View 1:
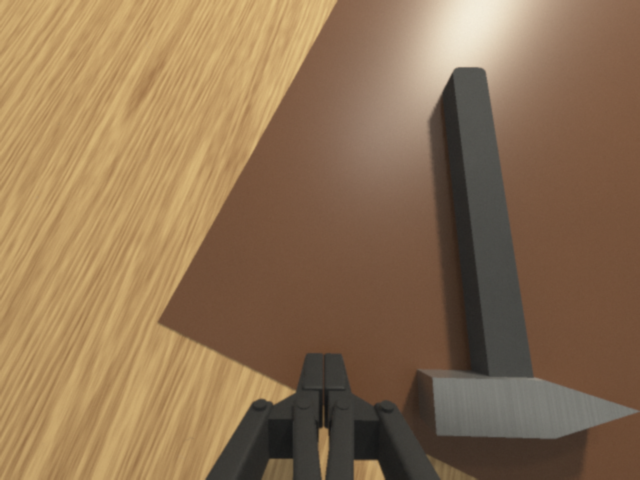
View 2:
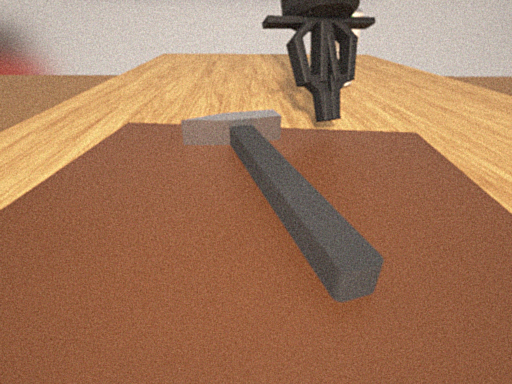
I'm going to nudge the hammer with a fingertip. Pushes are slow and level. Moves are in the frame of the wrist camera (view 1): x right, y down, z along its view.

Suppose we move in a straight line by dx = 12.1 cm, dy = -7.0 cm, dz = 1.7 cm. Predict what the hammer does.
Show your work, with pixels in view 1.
The push goes from (323, 370) to (551, 224).
In view 1, it goes mostly right.
The center of mass is at (498, 373). Projected to the push's height, it's at (502, 375).
The push's line passes above the center of mass.
Pushing right, above the center of mass, turns it clockwise.
Answer: It slides, and turns clockwise by about 35° (seen from above).
